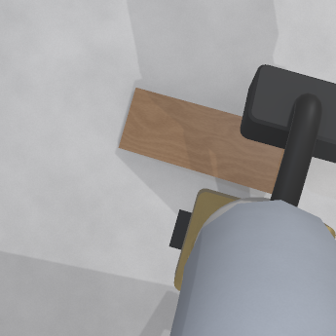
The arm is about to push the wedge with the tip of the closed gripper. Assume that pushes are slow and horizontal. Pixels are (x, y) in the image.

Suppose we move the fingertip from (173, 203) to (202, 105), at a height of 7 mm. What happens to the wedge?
It slides, and turns clockwise by about 40° (seen from above).
